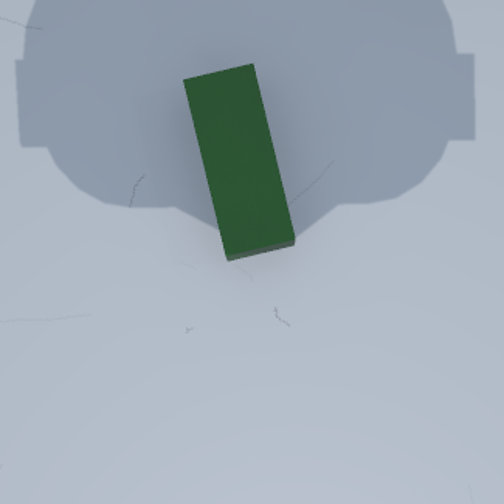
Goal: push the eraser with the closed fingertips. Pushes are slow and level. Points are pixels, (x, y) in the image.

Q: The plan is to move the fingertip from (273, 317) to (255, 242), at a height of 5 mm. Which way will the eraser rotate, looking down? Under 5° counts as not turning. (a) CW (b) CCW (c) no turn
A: c
